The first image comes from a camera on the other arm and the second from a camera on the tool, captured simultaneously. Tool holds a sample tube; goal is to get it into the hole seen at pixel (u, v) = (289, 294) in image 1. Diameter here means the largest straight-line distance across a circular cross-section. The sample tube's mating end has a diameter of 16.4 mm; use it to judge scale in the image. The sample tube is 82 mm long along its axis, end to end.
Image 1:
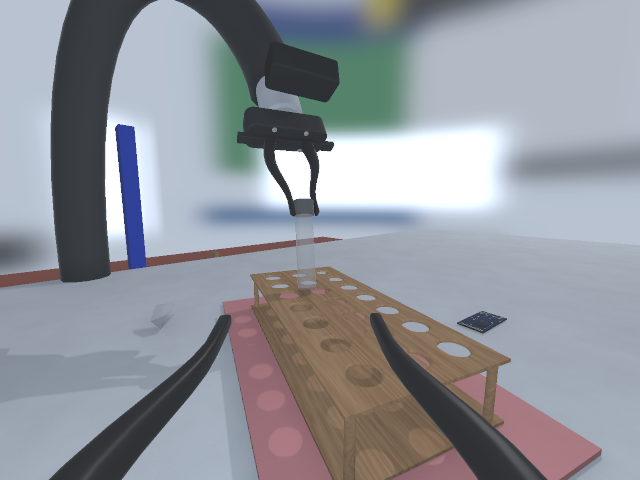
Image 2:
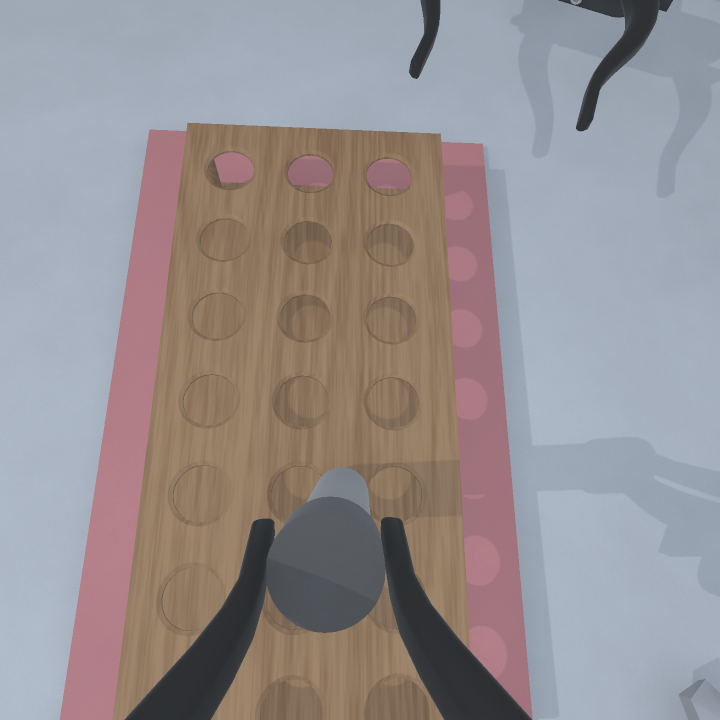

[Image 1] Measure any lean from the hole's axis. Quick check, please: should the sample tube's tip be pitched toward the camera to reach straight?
No
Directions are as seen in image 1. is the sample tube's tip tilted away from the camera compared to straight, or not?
no
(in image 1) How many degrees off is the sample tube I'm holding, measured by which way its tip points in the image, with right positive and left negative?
2°
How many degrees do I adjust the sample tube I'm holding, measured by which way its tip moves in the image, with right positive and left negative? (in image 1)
-2°
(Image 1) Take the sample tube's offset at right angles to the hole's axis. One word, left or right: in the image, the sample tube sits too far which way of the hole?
right
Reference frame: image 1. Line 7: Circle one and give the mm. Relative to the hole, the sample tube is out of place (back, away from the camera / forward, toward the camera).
Back, away from the camera, 5.9 mm
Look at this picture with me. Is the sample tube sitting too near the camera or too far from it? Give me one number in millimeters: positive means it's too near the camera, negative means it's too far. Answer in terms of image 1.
-5.9 mm
